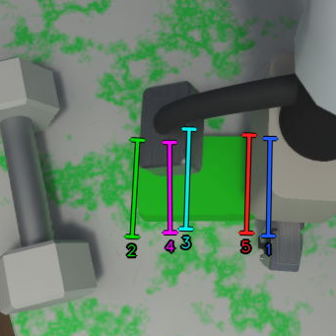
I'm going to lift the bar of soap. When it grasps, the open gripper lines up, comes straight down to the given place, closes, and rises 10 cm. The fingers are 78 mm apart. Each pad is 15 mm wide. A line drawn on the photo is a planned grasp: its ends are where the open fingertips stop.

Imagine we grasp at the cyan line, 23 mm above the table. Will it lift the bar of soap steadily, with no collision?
Yes.
